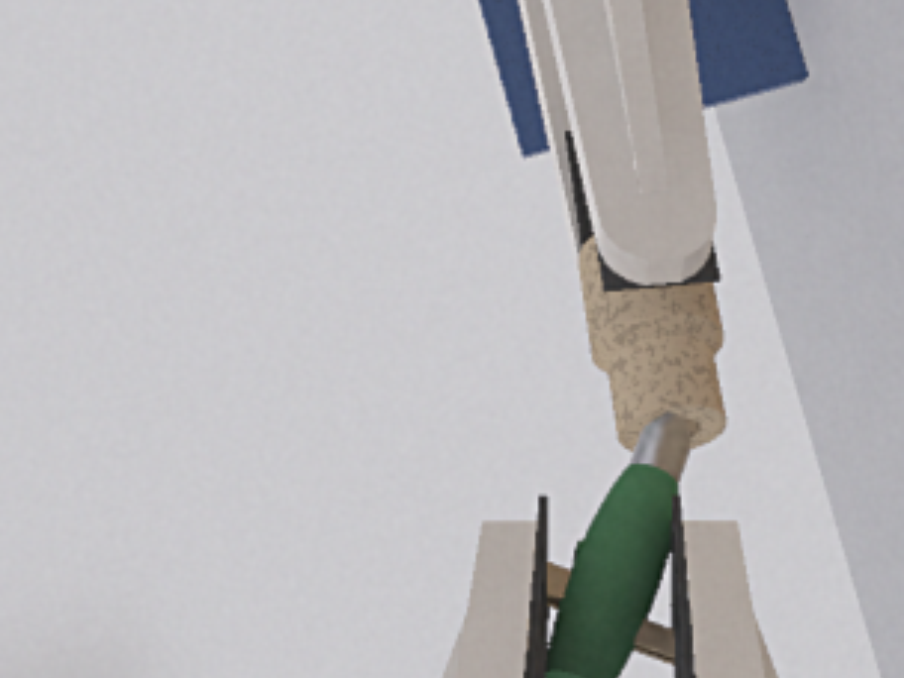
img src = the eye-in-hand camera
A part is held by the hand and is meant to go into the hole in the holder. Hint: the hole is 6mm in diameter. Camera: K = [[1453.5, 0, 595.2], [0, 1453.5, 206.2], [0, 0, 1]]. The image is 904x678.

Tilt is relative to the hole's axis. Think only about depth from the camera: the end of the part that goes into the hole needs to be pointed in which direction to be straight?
Toward the camera

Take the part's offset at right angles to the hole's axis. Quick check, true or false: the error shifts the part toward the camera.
True

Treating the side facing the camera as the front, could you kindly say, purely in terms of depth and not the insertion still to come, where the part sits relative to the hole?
In front of it

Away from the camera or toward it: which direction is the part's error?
Toward the camera.

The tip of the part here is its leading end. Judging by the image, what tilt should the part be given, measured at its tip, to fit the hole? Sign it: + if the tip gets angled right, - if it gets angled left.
-25.8°
